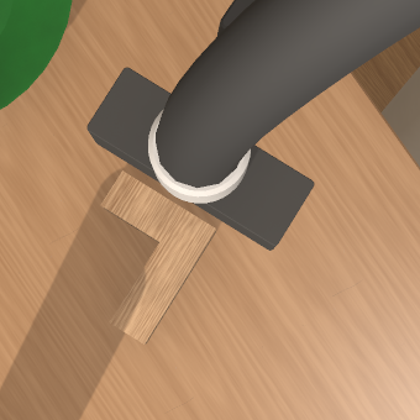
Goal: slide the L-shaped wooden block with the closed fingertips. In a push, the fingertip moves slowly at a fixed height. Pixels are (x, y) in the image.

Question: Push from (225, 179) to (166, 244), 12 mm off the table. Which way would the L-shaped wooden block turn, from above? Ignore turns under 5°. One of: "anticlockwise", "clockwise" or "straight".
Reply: straight
